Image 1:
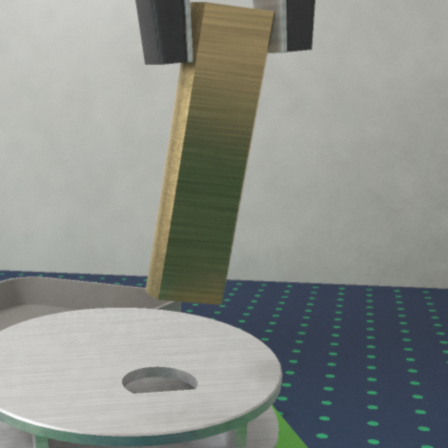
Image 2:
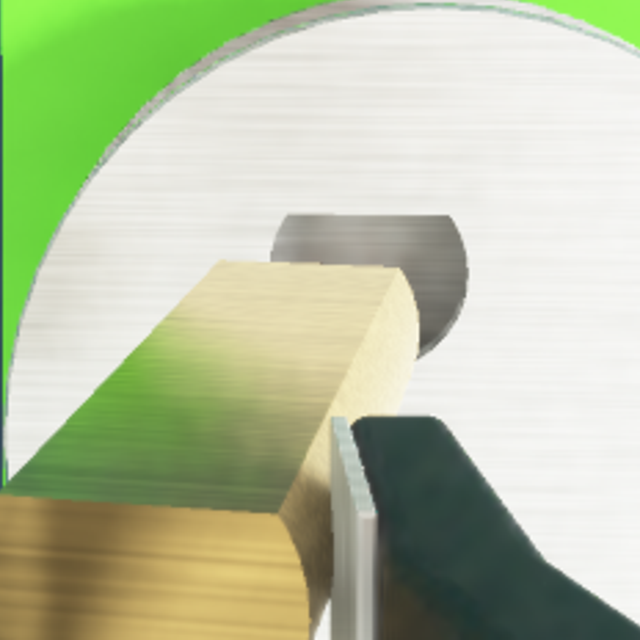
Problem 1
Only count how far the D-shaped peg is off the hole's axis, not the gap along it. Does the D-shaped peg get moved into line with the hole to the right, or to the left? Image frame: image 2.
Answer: right

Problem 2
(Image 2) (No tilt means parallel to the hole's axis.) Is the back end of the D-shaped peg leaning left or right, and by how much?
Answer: Left, 8°

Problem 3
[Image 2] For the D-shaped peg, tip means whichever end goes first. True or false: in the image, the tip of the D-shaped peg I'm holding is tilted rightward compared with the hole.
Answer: True

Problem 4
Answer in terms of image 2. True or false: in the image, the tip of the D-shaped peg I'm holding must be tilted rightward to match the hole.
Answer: False
